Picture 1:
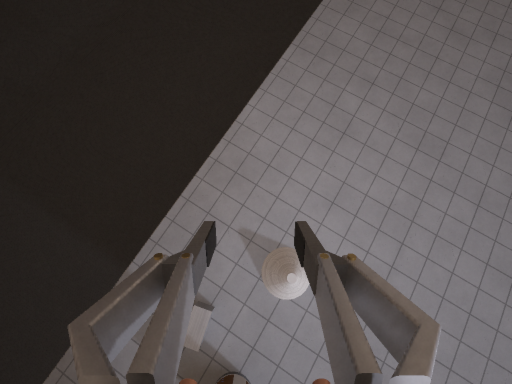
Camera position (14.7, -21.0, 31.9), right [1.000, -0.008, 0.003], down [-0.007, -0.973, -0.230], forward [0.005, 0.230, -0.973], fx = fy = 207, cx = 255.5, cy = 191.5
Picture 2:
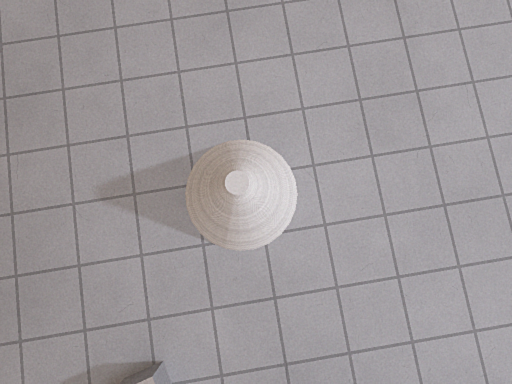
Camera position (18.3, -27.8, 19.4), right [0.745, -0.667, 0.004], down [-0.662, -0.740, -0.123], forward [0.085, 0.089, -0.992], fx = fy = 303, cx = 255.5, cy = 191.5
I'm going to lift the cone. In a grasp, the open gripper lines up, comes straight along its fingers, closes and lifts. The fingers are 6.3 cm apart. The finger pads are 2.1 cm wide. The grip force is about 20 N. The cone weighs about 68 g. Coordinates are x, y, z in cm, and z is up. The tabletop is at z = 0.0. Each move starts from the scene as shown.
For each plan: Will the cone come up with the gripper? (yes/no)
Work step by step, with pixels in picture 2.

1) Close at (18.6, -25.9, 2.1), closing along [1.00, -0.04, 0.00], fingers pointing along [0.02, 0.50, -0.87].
Open fingertips: (192, 235) and (277, 165)
Their height above the table: 2.1 cm
Way in: clear.
The fingers overlap it by 2.3 cm from their tips.
They meet a corner or a slope.
That's too steep for friction to hold.
Answer: no

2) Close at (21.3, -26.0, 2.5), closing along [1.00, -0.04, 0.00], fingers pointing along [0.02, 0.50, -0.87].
Open fingertips: (228, 206) and (313, 136)
Their height above the table: 2.5 cm
Way in: a finger hits the cone at (226, 205).
Answer: no
